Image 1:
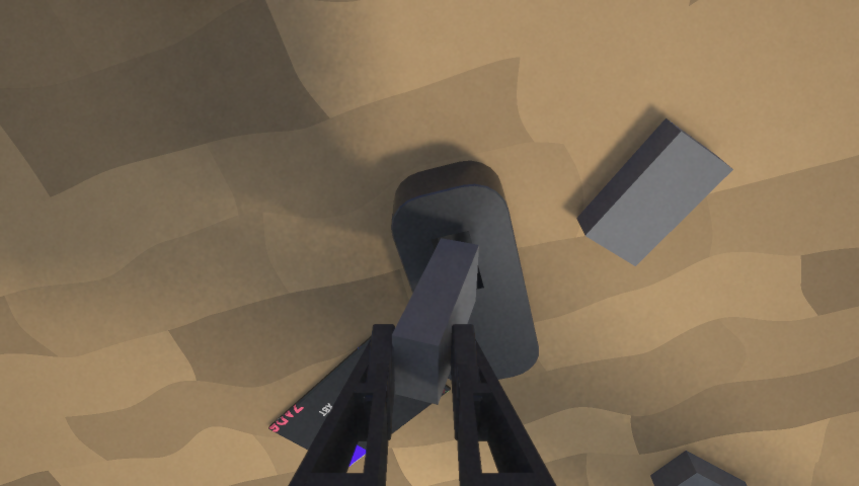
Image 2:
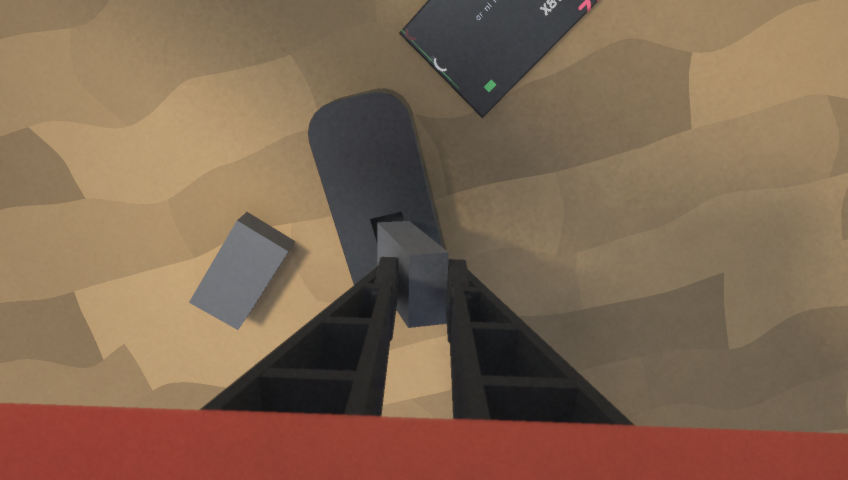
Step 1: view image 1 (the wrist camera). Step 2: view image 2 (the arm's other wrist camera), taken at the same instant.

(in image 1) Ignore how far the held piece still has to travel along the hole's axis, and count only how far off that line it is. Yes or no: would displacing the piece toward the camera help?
No
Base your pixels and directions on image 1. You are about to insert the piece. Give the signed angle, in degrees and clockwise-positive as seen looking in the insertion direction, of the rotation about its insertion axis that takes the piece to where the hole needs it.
-16°
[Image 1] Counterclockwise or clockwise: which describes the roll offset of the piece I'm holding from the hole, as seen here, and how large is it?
Clockwise, 16°.
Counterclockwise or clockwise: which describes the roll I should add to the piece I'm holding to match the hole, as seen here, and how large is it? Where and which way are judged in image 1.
Counterclockwise, 16°.
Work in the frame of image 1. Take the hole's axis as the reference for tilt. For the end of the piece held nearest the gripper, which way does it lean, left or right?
left
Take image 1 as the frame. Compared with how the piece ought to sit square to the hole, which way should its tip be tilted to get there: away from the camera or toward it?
Away from the camera
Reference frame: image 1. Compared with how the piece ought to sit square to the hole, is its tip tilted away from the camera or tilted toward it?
Toward it
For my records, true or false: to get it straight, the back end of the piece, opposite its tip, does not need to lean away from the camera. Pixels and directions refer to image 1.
True
